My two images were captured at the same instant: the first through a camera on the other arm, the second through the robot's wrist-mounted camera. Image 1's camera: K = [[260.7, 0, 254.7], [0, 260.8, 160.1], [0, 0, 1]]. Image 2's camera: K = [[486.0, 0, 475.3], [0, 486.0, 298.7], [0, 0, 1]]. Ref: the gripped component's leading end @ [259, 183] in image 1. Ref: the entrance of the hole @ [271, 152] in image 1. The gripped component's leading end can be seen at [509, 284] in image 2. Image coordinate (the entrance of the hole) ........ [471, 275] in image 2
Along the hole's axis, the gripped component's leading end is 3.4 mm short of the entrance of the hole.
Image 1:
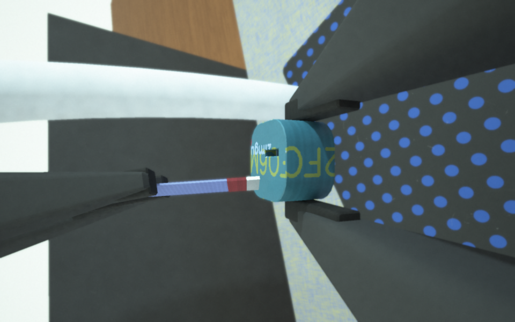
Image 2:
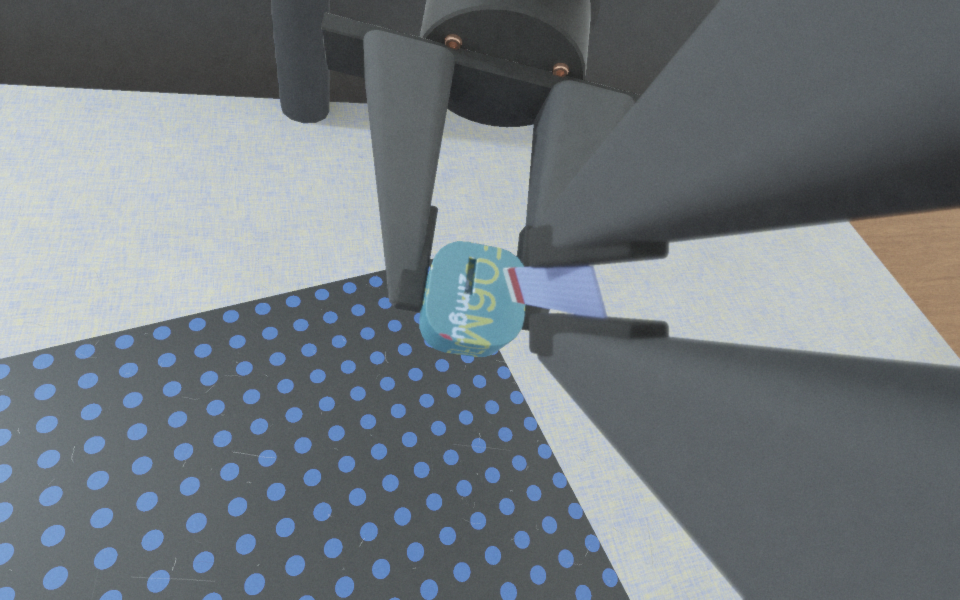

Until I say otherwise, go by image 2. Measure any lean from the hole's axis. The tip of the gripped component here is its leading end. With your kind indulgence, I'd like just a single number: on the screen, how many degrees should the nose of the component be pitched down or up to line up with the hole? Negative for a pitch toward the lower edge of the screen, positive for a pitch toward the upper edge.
-18.9°

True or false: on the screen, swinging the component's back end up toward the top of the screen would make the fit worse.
False

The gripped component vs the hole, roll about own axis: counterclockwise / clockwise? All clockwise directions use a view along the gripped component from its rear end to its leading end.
counterclockwise

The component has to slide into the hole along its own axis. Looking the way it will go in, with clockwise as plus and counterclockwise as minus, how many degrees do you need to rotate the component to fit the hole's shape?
+28.3°

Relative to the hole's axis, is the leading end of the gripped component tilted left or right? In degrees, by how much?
1.3° left

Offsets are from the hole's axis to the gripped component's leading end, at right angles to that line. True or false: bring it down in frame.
False

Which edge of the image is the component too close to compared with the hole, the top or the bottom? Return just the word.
bottom

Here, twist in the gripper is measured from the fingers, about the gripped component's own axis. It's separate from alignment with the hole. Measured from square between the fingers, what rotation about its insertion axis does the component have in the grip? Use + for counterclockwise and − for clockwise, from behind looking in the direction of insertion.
17.4°

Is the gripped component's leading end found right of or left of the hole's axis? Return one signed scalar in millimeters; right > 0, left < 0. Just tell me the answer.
9.4

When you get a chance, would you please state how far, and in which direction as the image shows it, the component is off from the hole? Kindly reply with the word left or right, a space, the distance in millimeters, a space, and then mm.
right 9.4 mm
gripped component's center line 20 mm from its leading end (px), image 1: [195, 187]
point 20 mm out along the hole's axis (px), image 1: [208, 152]
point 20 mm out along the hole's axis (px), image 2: [488, 247]
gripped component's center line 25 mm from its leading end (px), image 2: [543, 287]
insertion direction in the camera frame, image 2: [-0.21, 0.27, 0.94]
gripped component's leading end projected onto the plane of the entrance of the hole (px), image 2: [505, 288]
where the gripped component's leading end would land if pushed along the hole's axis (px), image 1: [268, 182]

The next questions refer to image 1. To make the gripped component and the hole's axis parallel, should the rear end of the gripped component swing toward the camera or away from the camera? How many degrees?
18.7° toward

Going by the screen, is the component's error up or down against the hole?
The error is down on the screen.

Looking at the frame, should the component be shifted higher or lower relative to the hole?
Higher
